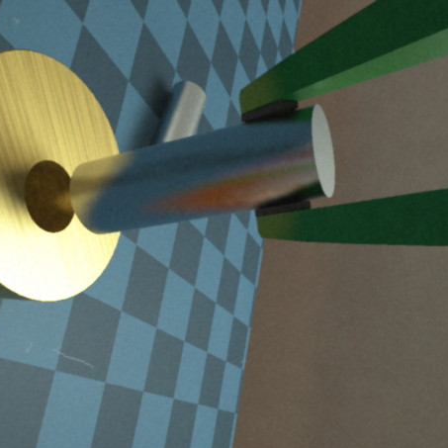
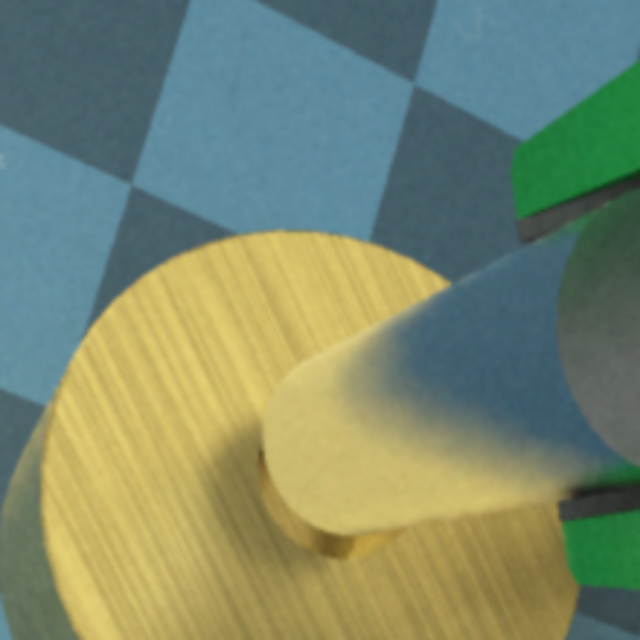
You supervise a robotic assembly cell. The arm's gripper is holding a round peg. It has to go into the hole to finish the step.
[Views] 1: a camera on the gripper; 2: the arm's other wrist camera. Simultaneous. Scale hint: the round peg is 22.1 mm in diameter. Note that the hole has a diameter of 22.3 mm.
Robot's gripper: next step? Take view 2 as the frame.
Tilt the round peg's rear end 7° up in the image, pivoting on its tip. Move the round peg 4 mm right. Then guide it straight in.

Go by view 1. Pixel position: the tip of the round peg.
(95, 198)

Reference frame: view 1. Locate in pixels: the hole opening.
(51, 197)

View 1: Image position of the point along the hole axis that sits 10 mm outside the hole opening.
(77, 196)

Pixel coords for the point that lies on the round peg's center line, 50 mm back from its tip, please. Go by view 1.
(246, 167)

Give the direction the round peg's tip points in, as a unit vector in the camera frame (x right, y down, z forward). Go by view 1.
[-0.90, 0.07, 0.43]

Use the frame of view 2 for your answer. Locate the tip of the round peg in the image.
(350, 444)

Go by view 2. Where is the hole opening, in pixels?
(340, 475)

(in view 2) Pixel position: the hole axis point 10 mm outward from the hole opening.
(366, 456)

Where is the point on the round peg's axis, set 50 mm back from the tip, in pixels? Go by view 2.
(550, 376)

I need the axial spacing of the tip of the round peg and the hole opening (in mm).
14 mm

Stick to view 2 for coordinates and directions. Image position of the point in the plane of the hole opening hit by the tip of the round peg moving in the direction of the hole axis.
(314, 471)

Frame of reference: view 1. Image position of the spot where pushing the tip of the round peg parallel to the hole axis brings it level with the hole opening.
(60, 200)

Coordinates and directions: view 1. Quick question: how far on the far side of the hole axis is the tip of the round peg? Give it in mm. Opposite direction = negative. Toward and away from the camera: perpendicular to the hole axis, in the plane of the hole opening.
3

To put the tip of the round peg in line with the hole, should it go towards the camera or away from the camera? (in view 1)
Towards
